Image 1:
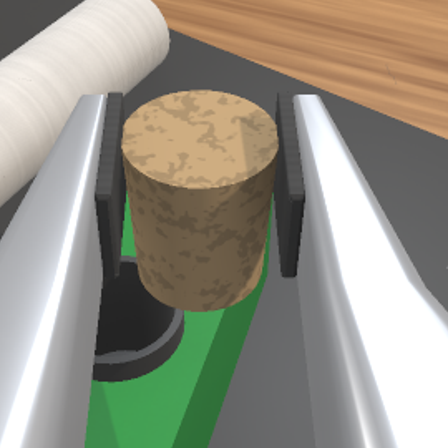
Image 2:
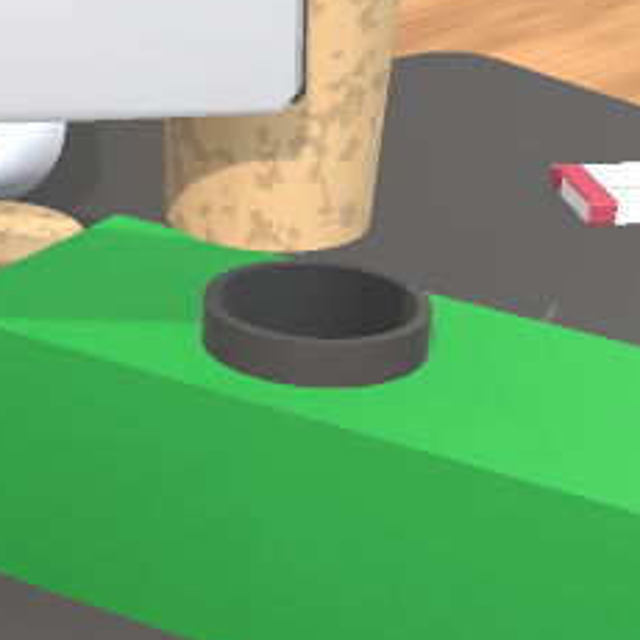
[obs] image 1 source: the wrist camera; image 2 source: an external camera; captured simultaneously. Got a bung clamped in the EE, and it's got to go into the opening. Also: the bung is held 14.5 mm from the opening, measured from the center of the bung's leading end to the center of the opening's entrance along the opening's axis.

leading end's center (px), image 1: x=199, y=263
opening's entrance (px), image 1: x=114, y=306
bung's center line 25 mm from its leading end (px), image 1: x=199, y=147
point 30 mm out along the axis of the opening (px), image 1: x=102, y=181
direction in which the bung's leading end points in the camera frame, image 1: [0.00, 0.79, 0.62]
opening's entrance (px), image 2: x=317, y=299
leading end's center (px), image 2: x=267, y=215
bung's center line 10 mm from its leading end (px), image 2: x=273, y=120
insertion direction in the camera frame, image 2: [-0.05, 0.90, 0.44]
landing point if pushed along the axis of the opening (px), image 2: x=259, y=347
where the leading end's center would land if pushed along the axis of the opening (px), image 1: x=199, y=320
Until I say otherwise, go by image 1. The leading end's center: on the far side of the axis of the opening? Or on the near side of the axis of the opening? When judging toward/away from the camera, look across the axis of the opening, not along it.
near side
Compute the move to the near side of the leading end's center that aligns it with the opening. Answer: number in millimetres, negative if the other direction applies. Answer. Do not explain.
-4
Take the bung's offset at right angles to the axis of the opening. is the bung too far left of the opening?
no
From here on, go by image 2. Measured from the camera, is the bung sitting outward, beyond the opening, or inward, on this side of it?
Inward
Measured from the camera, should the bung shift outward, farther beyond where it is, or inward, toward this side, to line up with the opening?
Outward
